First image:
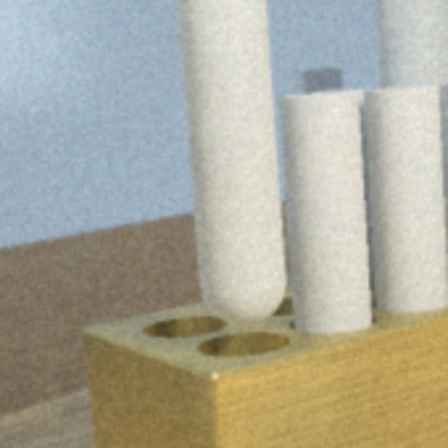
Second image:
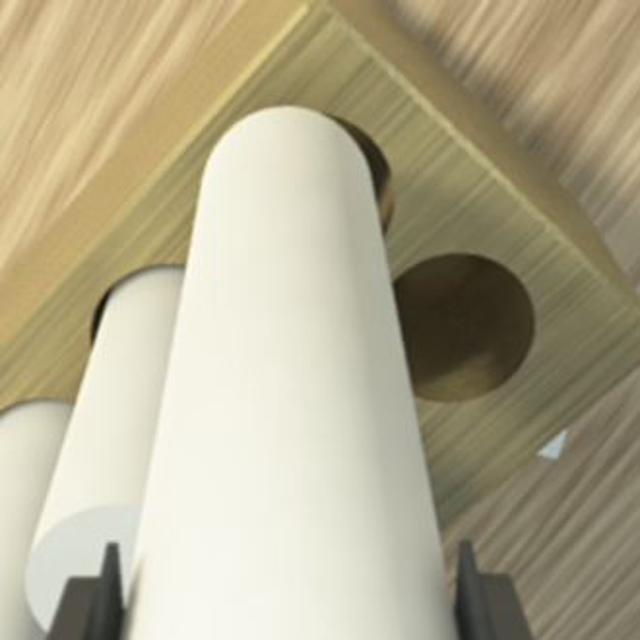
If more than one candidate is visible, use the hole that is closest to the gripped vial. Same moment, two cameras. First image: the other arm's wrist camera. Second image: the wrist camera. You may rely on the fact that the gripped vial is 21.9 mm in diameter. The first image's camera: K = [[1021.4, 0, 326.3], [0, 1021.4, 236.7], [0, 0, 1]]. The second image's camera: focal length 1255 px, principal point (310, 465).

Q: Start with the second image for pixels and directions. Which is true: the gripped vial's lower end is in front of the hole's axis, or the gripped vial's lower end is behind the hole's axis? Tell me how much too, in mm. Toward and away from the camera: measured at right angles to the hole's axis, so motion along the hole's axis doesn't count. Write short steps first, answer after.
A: The second image: tip at (287, 169), hole at (308, 199)
The first image: tip at (246, 323), hole at (243, 344)
Let g be the gap along the axis, d the offset away from the second image's camera, and s the offset to the right in the second image
s ≈ -2.8 mm
In the second image it looks -4.1 mm out along the axis: 0.32 g + 0.95 d + 0.02 s = -4.1
In the first image it looks 5.3 mm out along the axis: 0.97 g + 0.24 d + 0.06 s = 5.3
Solving: g = 7.3 mm, d = -6.7 mm
Final answer: in front, 6.7 mm

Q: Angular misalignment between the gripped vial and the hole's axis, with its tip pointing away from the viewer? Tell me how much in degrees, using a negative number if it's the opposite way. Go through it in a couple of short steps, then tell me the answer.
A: Tip at (287, 169)
50 mm back along its center line: (288, 319)
If it were straight, that would be at (288, 319)
The difference has a component of 0.8 px away from the viewer
At about 9.07 px/mm, that's 0.8 / 9.07 = 0.1 mm
Its tail end leans asin(0.1 / 50) = 0° that way
Final answer: 0

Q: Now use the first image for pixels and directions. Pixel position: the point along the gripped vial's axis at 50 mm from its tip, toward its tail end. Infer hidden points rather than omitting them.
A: (231, 129)

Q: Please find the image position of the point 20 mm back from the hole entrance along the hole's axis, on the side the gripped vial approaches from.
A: (237, 270)

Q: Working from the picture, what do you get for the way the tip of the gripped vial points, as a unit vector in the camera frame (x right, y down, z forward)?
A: [0.06, 0.99, 0.15]

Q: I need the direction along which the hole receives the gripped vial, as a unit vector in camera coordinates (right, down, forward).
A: [0.06, 0.99, 0.15]

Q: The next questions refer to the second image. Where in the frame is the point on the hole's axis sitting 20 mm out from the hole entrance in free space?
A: (310, 249)

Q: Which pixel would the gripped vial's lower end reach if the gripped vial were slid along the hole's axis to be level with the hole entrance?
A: (287, 154)

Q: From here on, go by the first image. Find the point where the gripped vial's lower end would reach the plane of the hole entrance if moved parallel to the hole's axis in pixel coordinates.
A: (248, 350)

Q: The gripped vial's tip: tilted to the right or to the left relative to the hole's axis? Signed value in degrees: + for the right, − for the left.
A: 0
